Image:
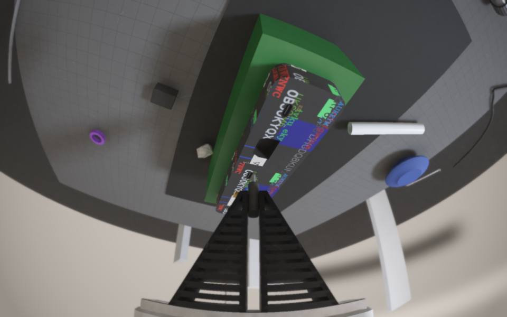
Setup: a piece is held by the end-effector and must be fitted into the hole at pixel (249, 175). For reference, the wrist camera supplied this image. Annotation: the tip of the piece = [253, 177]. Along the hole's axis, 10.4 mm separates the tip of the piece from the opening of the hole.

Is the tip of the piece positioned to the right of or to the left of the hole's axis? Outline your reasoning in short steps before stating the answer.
Tip at [253, 177], hole at [249, 175]
Gap along the axis ≈ 10.4 mm
Pushed straight in, it lands at [253, 165]
Its miss has a component of 4.0 px right
Scale that way ≈ 1.35 px/mm
Offset = 4.0 / 1.35 = 3.0 mm
Answer: Right
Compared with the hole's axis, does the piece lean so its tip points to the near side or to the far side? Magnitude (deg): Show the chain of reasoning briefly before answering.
If it were straight, the piece would be seen about 57° from end-on
It's seen about 57° from end-on
Its back end leans 57 - 57 = 0°
Answer: 0°
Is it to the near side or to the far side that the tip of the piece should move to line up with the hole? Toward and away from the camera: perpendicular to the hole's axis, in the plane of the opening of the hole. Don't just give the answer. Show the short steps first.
Tip at [253, 177], hole at [249, 175]
Gap along the axis ≈ 10.4 mm
Pushed straight in, it lands at [253, 165]
Its miss has a component of 10.0 px to the near side
Scale that way ≈ 0.78 px/mm
Offset = 10.0 / 0.78 = 12.8 mm
Answer: Far side
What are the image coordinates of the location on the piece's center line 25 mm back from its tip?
[253, 211]
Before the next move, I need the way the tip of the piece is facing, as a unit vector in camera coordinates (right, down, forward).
[0.00, -0.78, 0.63]
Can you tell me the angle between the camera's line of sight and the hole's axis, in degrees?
56°
